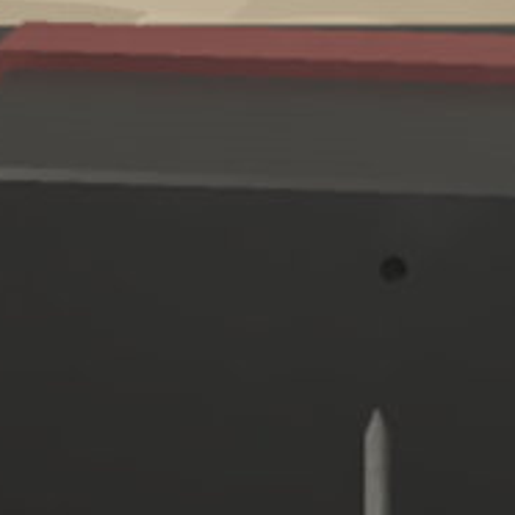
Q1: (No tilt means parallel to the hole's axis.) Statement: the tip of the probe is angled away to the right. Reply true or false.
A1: false
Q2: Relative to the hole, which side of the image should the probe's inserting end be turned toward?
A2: Right
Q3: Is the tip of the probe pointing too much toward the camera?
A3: No
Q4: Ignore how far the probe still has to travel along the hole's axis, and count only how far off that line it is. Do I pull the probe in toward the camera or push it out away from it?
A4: Pull it in toward the camera, 5.5 mm.
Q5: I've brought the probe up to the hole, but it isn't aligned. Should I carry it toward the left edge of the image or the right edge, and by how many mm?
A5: The left edge, 1.3 mm
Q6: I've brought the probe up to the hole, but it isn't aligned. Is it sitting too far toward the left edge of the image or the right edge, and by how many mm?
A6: The right edge, 1.3 mm
